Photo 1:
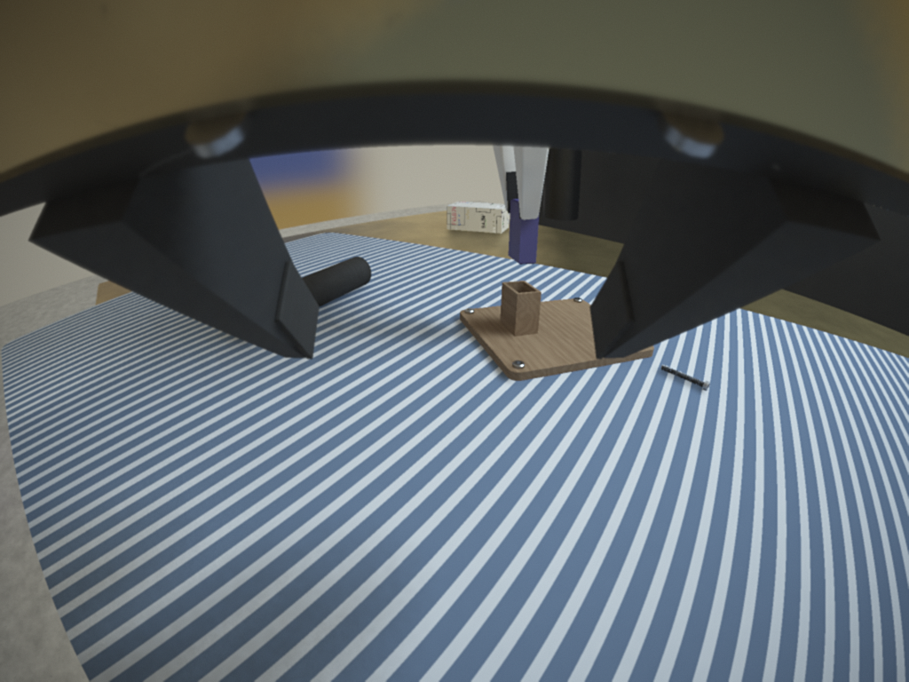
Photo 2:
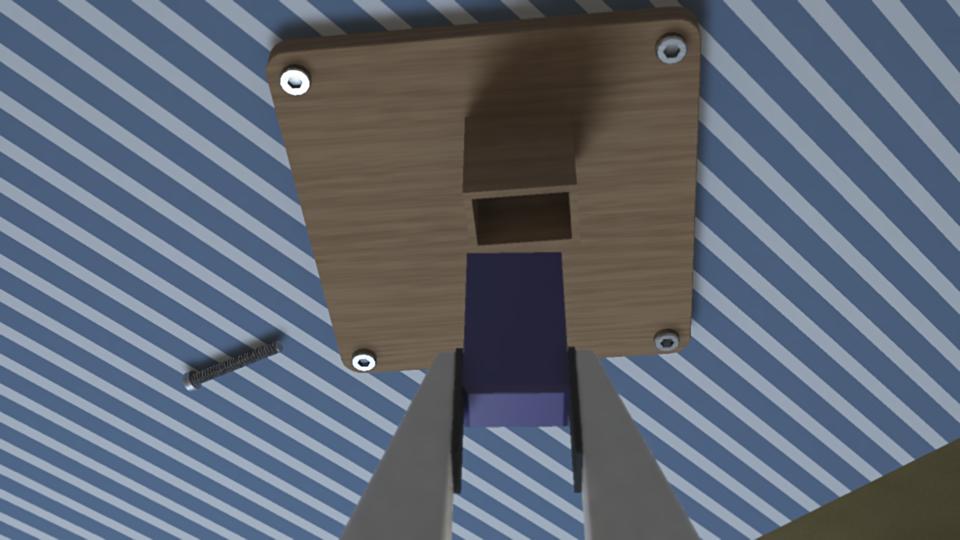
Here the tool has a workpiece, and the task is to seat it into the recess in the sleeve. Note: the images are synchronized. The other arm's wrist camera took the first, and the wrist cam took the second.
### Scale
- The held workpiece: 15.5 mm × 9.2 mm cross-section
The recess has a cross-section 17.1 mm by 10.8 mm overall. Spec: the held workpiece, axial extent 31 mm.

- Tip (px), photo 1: (521, 260)
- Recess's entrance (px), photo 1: (521, 286)
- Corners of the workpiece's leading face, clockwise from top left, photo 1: (510, 257), (523, 256), (533, 263), (519, 264)
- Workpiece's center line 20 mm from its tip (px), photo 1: (523, 222)
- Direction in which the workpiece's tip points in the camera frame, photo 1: [-0.01, 0.90, 0.43]
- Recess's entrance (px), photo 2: (522, 219)
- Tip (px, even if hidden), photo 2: (514, 269)
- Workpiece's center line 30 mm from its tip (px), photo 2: (516, 406)
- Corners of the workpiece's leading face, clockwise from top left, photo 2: (472, 253), (555, 252), (555, 285), (474, 286)
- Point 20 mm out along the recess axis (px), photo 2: (525, 296)
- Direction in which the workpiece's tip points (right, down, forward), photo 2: [0.01, -0.67, 0.75]
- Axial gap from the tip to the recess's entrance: 14.9 mm
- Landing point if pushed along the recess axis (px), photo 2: (513, 213)
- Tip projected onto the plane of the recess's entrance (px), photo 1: (520, 288)
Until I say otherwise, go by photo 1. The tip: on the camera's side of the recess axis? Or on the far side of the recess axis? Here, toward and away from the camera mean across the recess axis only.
Camera's side
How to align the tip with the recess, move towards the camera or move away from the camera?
Away
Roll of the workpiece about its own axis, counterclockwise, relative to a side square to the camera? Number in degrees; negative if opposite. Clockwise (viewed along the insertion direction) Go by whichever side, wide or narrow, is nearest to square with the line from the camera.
22.4
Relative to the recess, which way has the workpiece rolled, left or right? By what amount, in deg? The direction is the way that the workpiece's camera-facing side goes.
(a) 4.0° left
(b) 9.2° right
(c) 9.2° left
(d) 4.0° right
a
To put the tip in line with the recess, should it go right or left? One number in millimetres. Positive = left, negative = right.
-0.6
